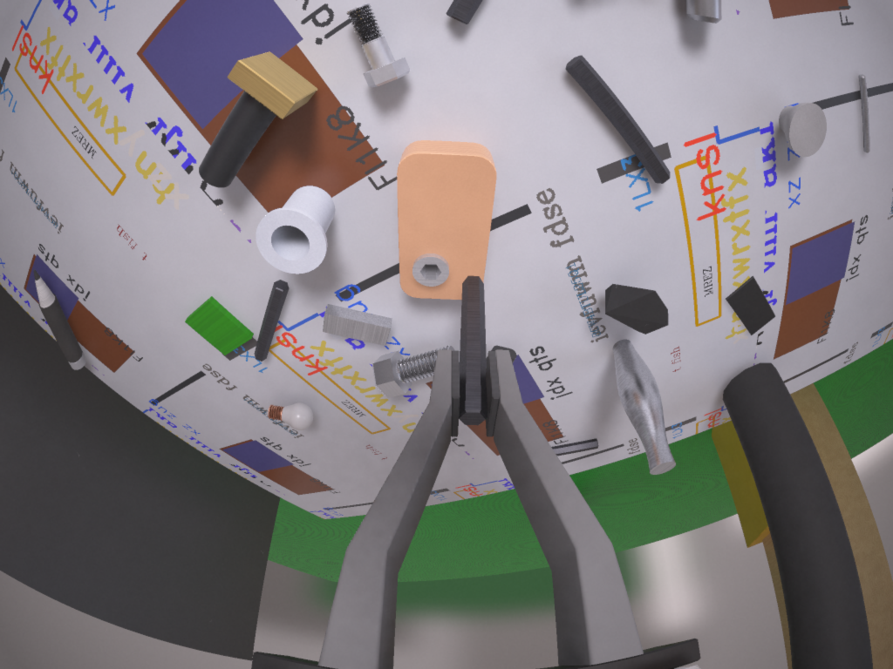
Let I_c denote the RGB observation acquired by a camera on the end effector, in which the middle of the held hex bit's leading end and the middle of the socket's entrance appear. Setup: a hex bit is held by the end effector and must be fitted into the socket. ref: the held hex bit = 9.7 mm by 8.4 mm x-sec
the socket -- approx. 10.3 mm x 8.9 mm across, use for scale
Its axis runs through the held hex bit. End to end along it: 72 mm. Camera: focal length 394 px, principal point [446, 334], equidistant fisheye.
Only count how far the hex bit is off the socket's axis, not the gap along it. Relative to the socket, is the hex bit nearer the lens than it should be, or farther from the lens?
Nearer

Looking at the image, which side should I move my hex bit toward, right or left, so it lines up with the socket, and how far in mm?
Left, 19.5 mm

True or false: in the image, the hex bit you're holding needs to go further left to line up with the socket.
True

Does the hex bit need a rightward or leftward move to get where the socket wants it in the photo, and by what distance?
Leftward, 19.5 mm

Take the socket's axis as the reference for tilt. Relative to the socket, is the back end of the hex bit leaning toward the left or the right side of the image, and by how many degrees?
Toward the left side, 2 degrees
